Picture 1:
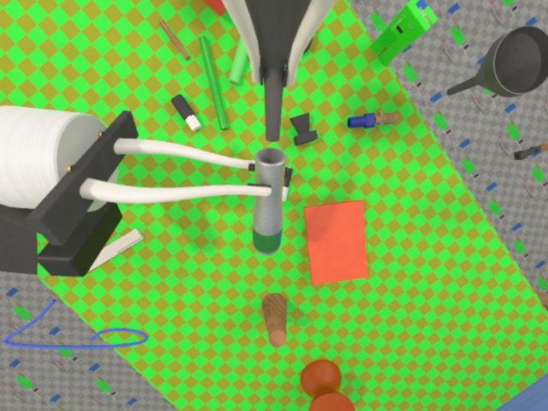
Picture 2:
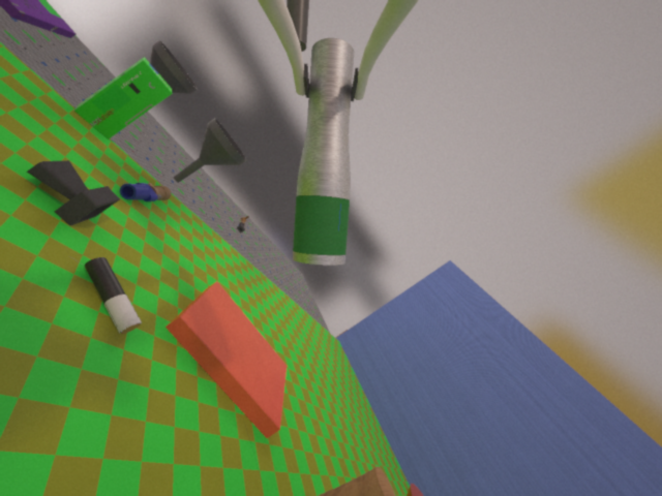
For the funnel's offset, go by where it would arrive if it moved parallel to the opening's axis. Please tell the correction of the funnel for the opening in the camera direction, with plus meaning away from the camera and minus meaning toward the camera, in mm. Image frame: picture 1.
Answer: -16.4 mm
